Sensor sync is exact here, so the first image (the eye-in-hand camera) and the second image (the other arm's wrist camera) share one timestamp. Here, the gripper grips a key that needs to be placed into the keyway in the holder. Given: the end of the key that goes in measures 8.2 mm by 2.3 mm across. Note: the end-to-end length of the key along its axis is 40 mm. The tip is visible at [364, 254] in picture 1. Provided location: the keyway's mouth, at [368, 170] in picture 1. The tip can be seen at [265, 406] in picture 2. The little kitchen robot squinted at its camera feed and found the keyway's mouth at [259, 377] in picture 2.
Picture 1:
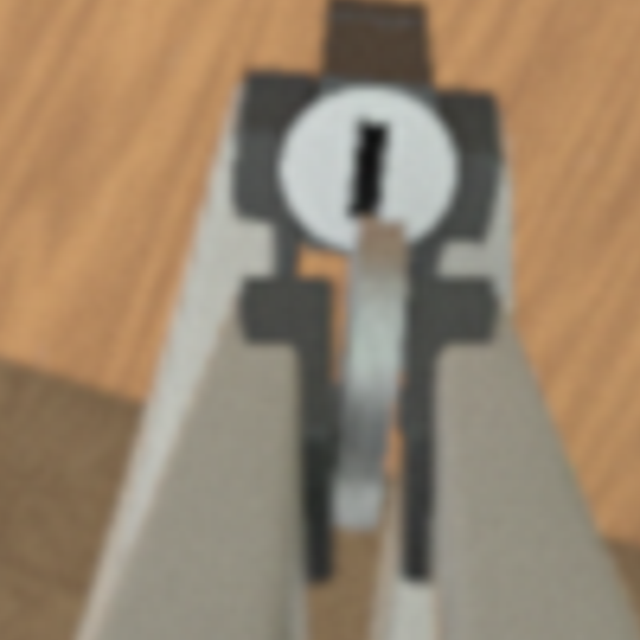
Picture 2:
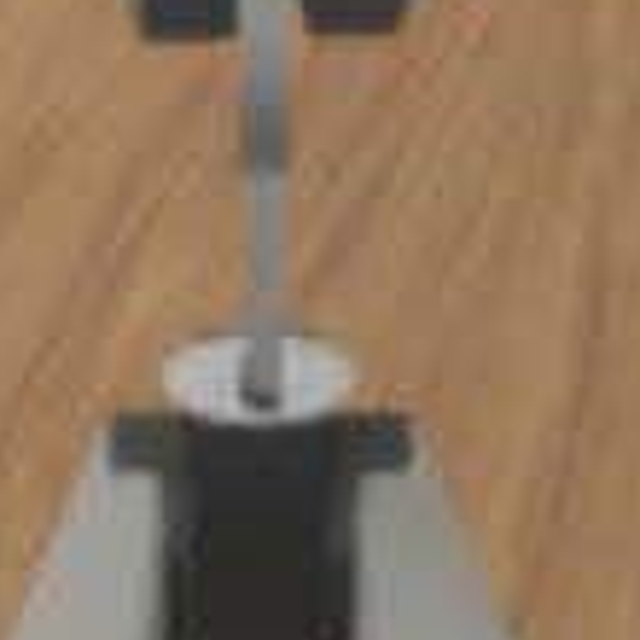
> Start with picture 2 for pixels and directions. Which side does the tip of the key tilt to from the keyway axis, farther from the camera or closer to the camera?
Closer

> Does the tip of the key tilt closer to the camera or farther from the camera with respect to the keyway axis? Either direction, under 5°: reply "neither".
neither

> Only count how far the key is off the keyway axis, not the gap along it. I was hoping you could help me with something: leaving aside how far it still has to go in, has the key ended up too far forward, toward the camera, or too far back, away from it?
forward

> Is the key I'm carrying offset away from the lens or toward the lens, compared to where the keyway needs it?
It's offset toward the lens.

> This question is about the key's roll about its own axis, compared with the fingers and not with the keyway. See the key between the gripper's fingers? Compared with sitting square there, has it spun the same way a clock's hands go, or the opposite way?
It has spun the same way as a clock's hands, by 6.2°.
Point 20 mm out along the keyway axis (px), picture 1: [368, 255]
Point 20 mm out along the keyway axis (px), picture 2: [259, 128]
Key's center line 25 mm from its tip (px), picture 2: [264, 71]
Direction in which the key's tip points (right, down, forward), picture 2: [0.00, 0.99, 0.15]
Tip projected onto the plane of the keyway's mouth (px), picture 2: [265, 421]
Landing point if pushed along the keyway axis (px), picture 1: [364, 249]
